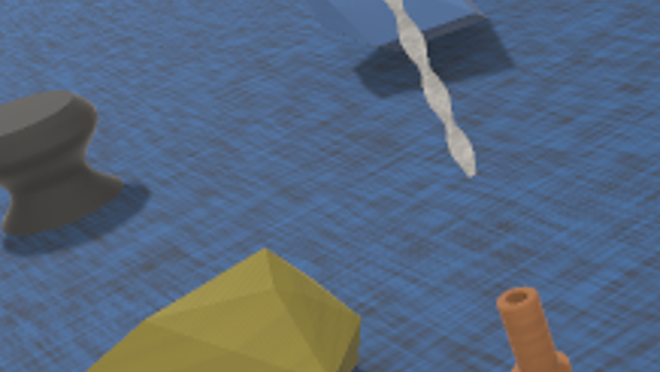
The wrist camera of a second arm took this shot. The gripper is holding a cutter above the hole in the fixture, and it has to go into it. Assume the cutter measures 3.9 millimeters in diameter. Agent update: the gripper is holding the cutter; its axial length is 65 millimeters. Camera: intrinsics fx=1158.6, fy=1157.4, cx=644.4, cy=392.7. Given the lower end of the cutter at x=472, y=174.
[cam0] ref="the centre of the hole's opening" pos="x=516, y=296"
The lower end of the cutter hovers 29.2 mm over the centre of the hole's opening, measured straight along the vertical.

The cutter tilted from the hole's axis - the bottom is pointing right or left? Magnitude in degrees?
Right, 6.1°
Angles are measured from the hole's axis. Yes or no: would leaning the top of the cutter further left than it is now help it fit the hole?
no
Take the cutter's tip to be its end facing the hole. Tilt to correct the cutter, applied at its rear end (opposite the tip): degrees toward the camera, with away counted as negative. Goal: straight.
12.8°
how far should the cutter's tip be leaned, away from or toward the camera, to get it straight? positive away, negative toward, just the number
+12.8°
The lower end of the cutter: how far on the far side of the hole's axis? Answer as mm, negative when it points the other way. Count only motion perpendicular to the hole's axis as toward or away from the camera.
-5.8
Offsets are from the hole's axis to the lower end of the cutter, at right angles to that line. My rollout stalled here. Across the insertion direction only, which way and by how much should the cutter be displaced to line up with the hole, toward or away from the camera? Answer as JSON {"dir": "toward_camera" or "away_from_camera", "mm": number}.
{"dir": "away_from_camera", "mm": 5.8}
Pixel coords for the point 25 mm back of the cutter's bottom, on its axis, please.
x=410, y=36
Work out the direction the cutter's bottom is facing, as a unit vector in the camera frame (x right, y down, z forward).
[0.36, 0.85, 0.38]
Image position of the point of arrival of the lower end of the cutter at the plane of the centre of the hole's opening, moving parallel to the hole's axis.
x=516, y=312
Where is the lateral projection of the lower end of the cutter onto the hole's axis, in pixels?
x=472, y=160
